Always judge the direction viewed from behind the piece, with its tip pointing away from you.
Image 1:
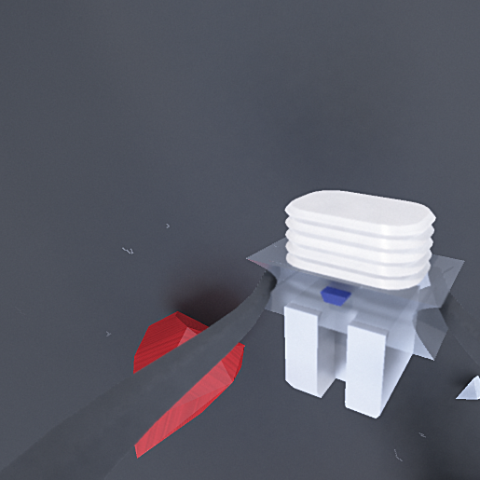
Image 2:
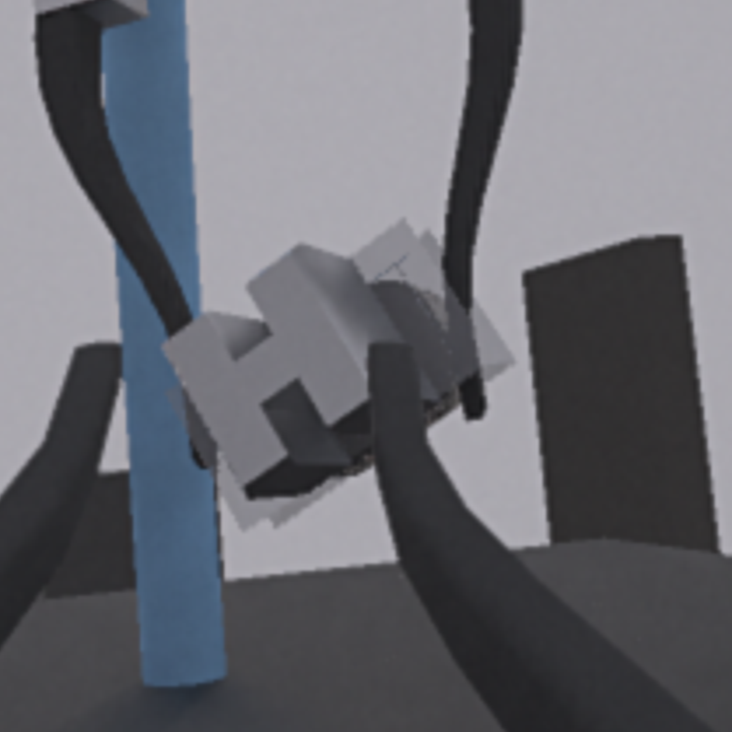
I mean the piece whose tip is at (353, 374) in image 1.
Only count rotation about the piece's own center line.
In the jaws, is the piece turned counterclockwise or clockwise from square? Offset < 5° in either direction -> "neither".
Clockwise
